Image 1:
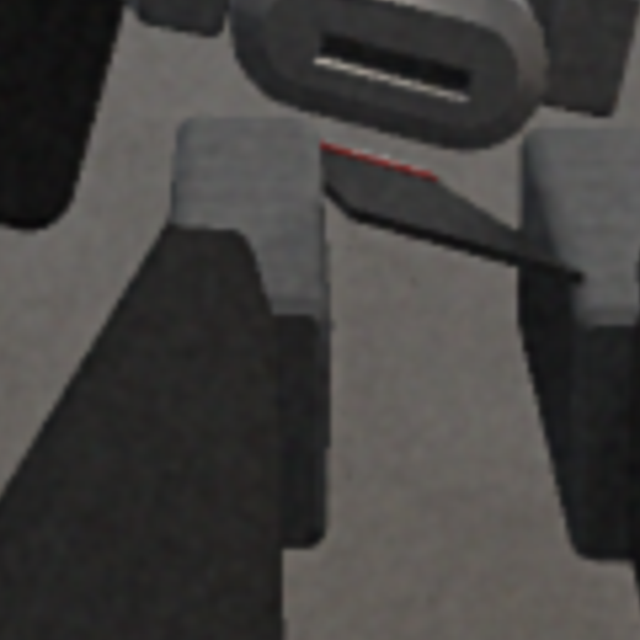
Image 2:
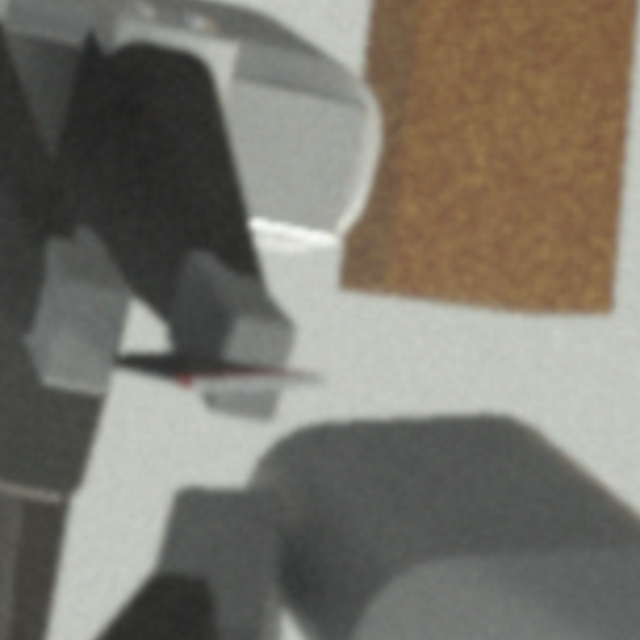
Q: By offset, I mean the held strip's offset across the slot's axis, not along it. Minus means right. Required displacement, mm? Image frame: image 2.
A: -4 mm

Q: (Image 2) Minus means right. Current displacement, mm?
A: 4 mm

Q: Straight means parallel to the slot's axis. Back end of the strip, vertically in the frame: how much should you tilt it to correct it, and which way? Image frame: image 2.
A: 11.7°, up

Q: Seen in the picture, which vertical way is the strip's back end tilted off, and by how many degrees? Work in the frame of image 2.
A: Down, 11.7°

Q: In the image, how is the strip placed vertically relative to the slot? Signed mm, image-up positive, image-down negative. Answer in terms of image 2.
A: +1 mm

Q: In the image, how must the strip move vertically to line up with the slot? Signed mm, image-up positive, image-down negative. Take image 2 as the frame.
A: -1 mm

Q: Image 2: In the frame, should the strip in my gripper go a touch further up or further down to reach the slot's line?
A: down
